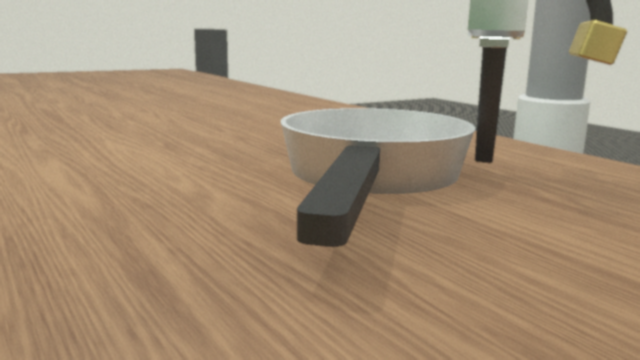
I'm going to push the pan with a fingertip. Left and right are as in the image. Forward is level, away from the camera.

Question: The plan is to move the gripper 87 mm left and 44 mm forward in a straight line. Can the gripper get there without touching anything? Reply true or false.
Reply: false
